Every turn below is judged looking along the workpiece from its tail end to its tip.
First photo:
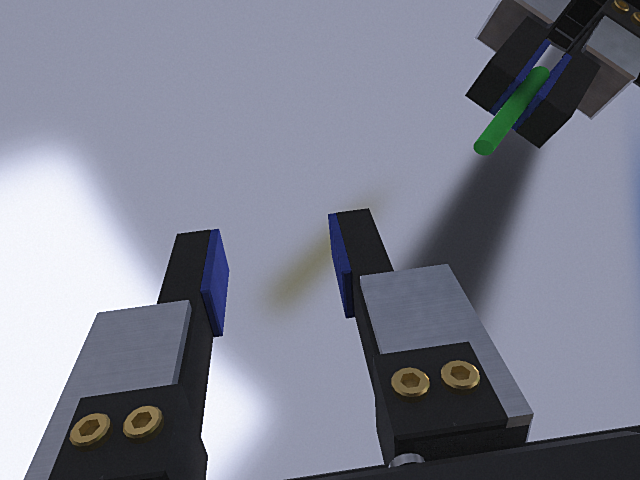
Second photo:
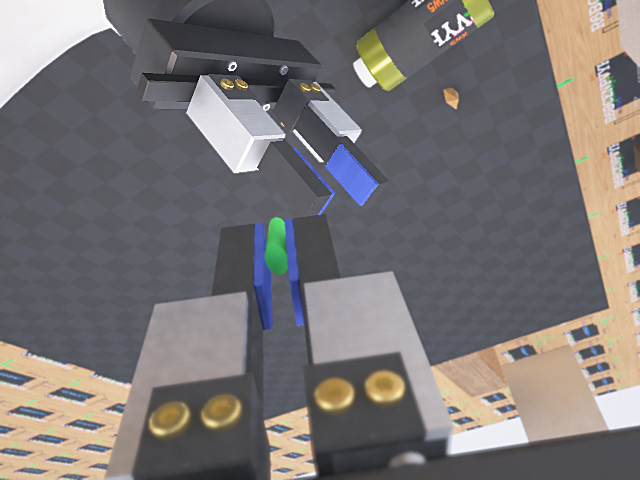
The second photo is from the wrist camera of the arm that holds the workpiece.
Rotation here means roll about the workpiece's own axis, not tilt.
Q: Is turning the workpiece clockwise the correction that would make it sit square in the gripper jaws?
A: Yes

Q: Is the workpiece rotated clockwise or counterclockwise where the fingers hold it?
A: Counterclockwise
